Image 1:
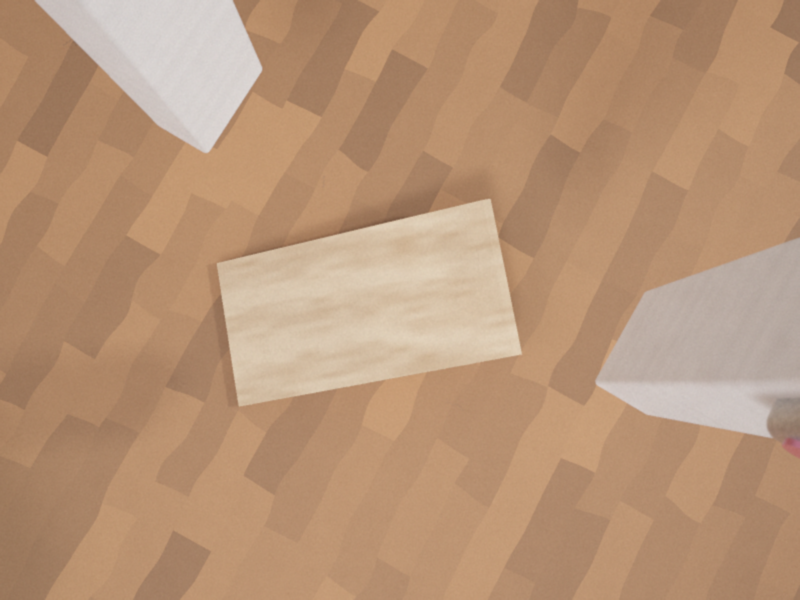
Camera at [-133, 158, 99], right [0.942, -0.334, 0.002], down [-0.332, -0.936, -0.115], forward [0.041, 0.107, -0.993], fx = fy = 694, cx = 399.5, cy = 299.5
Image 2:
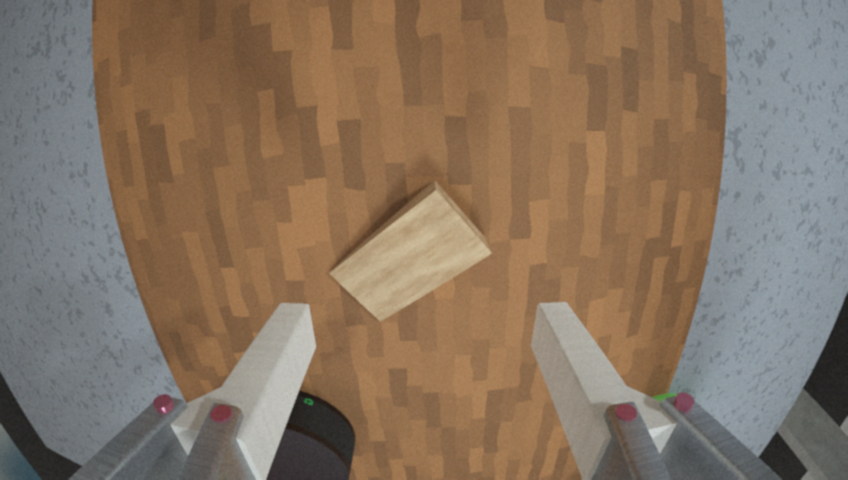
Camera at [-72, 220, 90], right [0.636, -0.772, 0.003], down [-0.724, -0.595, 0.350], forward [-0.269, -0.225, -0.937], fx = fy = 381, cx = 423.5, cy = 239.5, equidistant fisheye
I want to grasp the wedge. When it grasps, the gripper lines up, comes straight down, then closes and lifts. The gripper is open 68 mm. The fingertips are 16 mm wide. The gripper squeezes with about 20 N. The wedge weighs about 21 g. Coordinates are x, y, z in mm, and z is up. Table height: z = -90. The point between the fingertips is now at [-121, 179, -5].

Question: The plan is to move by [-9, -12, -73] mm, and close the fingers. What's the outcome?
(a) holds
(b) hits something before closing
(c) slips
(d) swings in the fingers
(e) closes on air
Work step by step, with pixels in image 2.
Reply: Open fingertips: [361, 271] and [499, 270]
Their height above the table: 12 mm
Way in: clear.
The fingers overlap it by 7 mm from their tips.
They meet a corner or a slope.
That's too steep for friction to hold.
Answer: c

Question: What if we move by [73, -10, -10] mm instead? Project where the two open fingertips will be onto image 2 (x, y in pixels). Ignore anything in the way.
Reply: [496, 154] and [690, 167]
